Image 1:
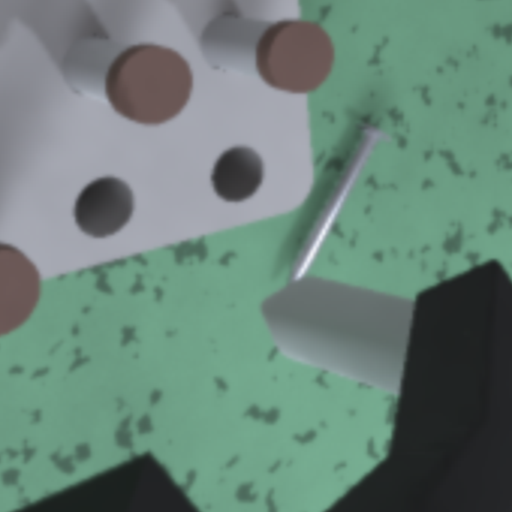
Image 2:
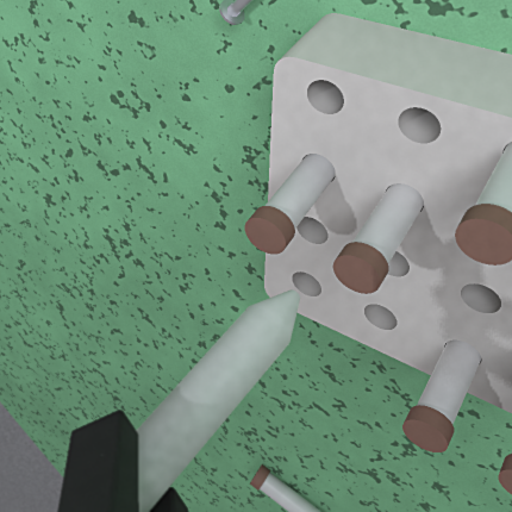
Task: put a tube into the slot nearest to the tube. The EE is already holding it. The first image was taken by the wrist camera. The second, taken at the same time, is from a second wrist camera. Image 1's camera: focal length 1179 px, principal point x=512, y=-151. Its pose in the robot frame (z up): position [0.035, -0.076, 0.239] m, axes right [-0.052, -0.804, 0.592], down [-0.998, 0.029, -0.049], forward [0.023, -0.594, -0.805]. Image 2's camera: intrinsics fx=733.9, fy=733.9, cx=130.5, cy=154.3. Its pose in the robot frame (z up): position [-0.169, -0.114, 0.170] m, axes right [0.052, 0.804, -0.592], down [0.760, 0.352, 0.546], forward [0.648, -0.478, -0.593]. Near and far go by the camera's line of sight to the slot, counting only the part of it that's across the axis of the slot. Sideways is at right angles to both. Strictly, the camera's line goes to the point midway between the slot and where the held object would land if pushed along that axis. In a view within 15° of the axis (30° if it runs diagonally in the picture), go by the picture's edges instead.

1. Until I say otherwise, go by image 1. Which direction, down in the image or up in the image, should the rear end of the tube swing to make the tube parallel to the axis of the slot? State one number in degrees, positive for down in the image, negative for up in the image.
8
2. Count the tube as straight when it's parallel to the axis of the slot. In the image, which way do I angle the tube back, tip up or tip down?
Tip up
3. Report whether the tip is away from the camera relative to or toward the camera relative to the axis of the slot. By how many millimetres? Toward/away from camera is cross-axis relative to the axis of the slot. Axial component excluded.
Away, 1.5 mm
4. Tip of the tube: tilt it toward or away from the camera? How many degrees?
Away, 2°
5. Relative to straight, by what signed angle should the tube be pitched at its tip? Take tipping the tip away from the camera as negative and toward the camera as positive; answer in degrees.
-2°
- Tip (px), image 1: x=268, y=306
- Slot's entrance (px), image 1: x=104, y=206
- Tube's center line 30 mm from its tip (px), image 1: x=381, y=339
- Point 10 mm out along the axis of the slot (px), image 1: x=120, y=216
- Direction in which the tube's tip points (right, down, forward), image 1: [-0.67, 0.13, 0.73]
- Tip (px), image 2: x=294, y=294
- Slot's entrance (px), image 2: x=419, y=125
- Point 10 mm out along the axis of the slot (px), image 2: x=406, y=143
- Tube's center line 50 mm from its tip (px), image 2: x=153, y=456
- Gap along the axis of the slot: 77.8 mm
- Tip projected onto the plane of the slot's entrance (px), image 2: x=415, y=121
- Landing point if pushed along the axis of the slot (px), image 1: x=111, y=209
